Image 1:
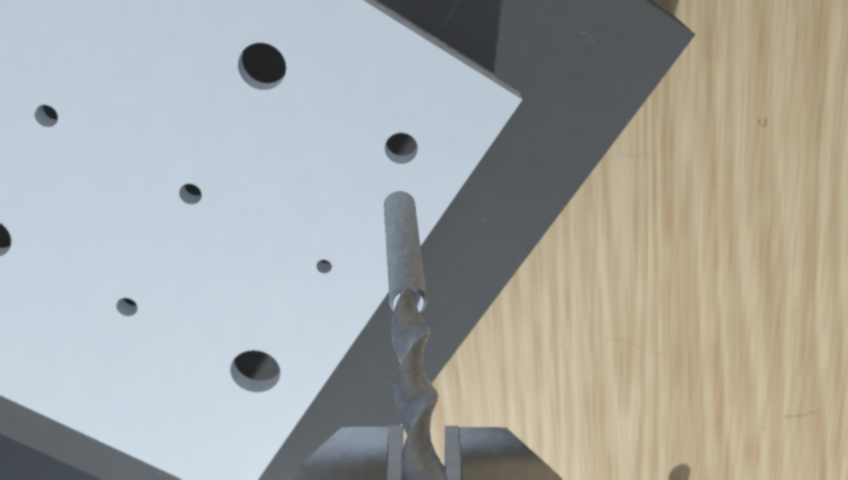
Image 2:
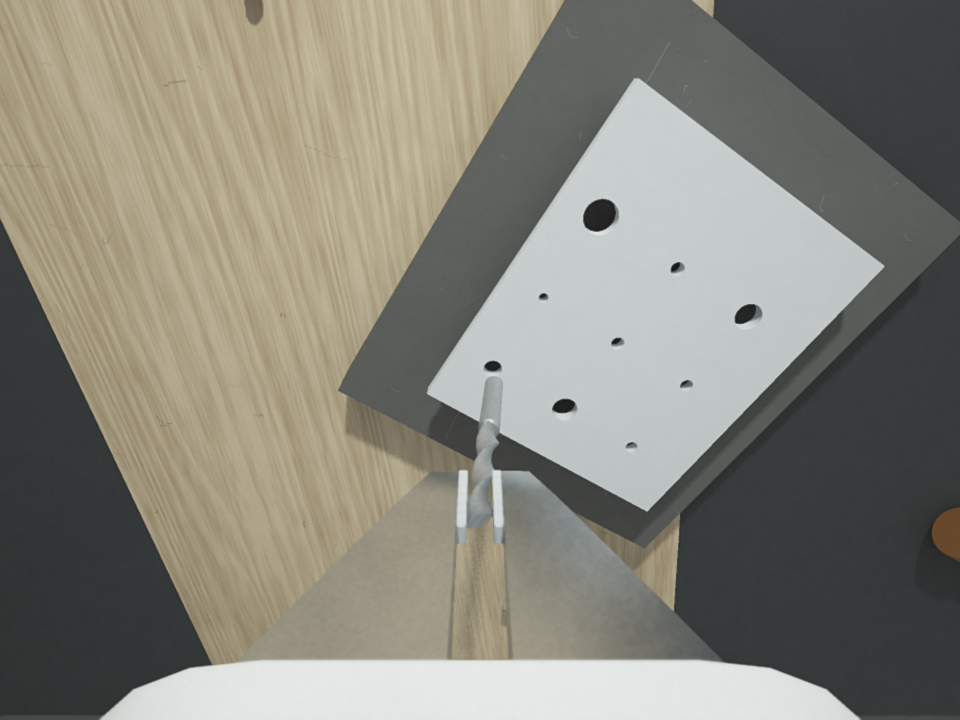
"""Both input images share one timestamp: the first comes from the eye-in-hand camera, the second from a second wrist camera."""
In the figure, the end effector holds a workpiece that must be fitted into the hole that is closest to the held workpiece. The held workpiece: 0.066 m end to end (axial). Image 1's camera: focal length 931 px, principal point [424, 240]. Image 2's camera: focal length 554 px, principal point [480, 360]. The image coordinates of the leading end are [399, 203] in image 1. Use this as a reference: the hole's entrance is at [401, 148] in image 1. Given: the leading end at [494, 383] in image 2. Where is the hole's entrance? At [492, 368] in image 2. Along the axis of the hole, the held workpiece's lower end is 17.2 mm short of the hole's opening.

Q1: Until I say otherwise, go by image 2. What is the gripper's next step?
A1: Tilt the workpiece's back end 4 degrees right and 5 degrees away from the camera, pivoting on its leading end. Move the workpiece 3.7 mm away from the camera. Then slide it straight in.
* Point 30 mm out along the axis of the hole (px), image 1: [397, 214]
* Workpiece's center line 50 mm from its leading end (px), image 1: [416, 394]
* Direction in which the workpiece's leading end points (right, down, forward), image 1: [-0.07, -0.51, 0.86]
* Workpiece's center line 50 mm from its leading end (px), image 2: [484, 473]
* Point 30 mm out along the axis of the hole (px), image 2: [495, 416]
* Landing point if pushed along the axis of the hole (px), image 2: [492, 358]
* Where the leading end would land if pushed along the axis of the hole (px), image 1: [401, 167]
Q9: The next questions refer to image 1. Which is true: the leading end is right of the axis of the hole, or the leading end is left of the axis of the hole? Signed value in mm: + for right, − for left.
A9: 0.3
